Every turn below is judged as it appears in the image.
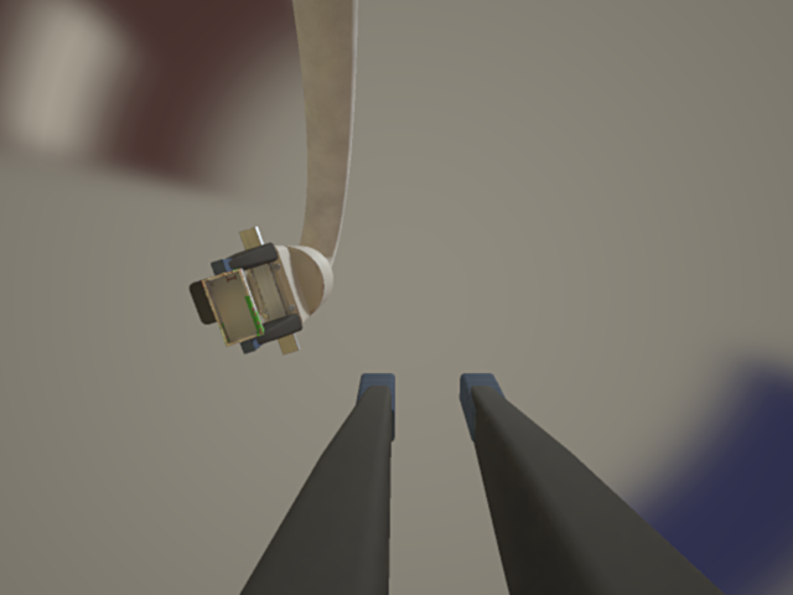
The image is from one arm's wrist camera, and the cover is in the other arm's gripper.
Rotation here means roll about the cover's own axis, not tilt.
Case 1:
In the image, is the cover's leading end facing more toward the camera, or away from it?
Toward
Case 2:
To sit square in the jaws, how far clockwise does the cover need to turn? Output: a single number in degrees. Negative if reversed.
0.0
